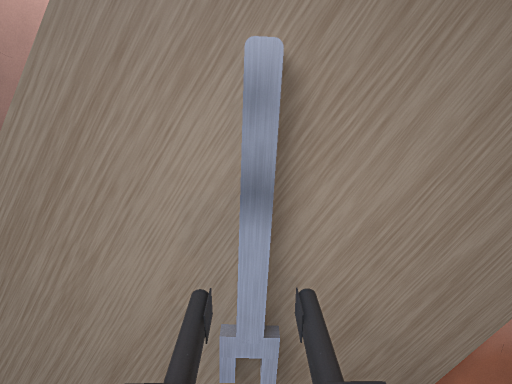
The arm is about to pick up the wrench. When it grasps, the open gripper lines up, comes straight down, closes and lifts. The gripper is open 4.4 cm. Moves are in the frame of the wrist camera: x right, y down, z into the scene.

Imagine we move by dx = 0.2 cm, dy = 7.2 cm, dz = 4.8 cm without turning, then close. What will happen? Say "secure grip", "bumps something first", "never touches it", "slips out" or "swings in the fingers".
bumps something first

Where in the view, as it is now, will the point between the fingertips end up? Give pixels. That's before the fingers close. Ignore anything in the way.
(256, 376)

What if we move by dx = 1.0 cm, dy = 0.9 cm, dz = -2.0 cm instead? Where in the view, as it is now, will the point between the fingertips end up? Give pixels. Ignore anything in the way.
(276, 338)
